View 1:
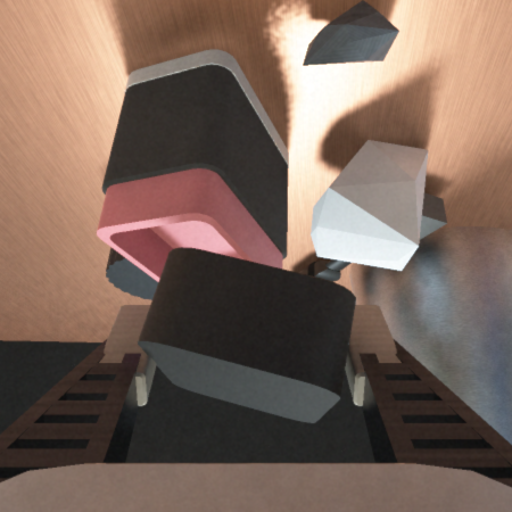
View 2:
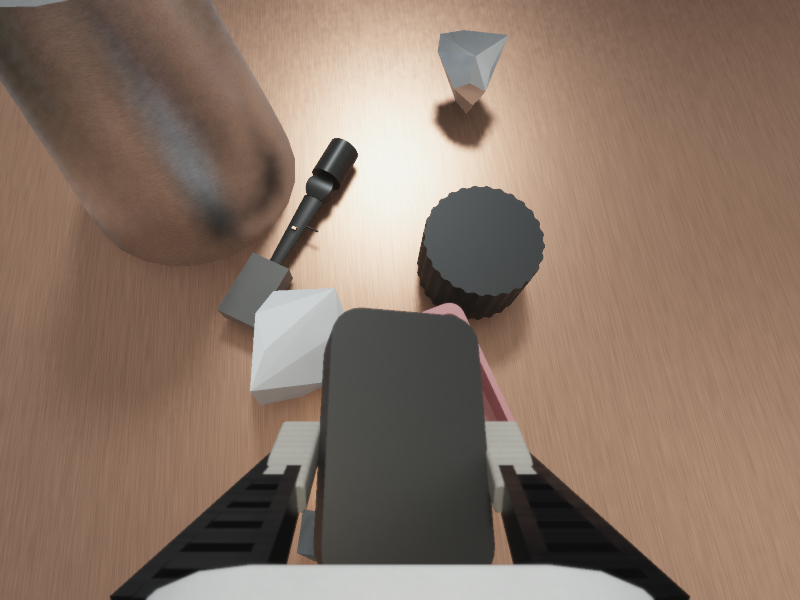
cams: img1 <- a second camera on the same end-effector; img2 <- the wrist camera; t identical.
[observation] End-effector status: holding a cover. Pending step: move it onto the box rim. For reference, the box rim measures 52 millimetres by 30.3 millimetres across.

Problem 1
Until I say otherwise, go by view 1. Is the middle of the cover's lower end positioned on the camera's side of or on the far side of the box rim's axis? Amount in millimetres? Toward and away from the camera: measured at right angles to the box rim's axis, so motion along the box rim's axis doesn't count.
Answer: 15.0 mm to the camera's side

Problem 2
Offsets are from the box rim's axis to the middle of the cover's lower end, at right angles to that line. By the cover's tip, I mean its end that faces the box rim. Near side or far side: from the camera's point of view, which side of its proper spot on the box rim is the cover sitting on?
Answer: Near side

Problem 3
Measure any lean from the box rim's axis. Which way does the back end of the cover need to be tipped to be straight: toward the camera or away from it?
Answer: The back end needs to be tipped toward the camera.

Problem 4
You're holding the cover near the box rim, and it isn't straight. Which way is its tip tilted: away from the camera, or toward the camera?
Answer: toward

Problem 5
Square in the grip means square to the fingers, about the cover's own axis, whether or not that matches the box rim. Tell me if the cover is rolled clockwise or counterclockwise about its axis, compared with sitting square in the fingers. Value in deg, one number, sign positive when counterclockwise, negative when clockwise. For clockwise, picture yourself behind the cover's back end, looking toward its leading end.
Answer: 1

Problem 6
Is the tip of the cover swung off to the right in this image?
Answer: Yes.

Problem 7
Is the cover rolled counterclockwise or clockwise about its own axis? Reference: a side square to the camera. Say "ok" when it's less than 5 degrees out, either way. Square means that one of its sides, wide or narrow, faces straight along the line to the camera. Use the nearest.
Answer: ok

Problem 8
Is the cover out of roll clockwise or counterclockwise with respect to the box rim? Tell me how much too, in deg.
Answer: 22 degrees clockwise
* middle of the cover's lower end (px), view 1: (260, 308)
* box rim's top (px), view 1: (197, 267)
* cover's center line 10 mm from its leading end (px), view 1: (248, 354)
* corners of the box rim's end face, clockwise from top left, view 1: (88, 230), (206, 210), (286, 298), (192, 307)
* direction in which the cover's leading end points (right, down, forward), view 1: [0.25, -0.84, 0.48]
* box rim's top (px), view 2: (447, 396)
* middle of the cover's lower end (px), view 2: (391, 444)
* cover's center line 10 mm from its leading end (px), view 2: (401, 438)
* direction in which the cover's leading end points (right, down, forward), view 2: [-0.25, 0.39, 0.89]
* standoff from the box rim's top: 15.1 mm
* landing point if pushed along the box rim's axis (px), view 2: (389, 447)
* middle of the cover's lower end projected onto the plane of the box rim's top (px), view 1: (262, 246)
